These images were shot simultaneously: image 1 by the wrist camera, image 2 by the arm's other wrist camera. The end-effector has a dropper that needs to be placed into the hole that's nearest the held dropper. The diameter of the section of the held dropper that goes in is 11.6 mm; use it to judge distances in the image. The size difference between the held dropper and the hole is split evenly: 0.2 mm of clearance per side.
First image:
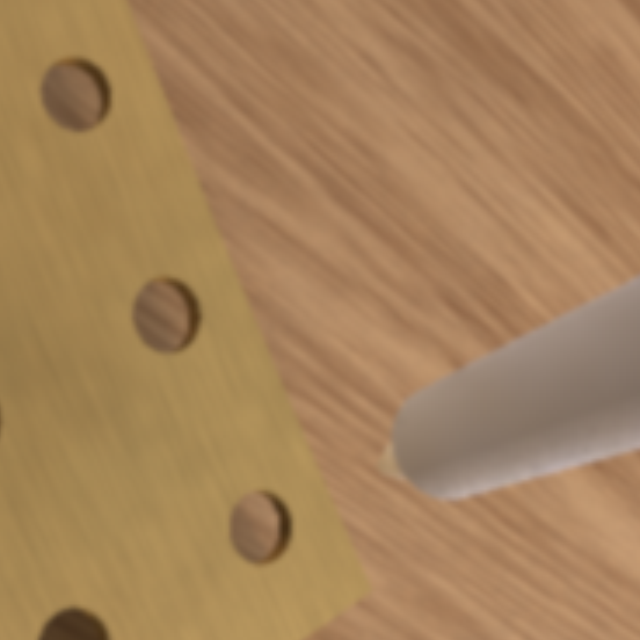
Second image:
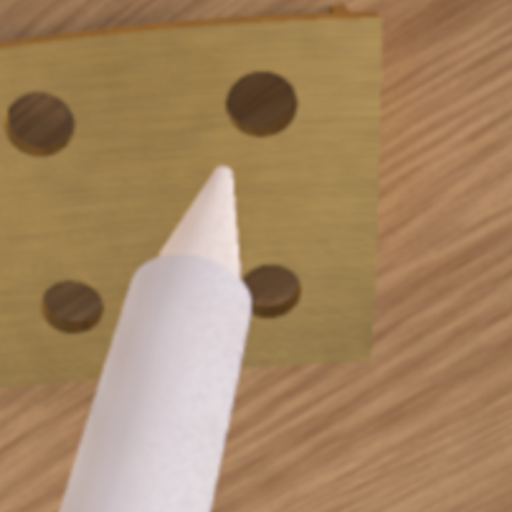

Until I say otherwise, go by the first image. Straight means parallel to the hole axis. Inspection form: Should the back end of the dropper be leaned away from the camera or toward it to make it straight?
The back end should be leaned 18° away from the camera.
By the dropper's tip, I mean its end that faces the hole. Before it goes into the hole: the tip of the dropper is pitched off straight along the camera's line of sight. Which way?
Away from the lens
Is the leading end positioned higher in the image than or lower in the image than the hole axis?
higher
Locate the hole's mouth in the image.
(261, 527)
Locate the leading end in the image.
(385, 466)
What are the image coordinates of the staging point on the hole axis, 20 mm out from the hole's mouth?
(329, 529)
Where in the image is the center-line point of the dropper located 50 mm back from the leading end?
(538, 405)
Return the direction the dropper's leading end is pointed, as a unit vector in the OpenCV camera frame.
[-0.44, 0.10, 0.89]
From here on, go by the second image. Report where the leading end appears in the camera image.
(223, 173)
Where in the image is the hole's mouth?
(261, 104)
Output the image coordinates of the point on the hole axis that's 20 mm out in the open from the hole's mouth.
(274, 151)
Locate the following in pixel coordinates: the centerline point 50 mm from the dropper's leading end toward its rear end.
(140, 491)
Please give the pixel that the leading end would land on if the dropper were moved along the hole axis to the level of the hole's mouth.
(211, 86)
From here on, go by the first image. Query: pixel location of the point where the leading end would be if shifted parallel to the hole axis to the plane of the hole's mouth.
(258, 471)
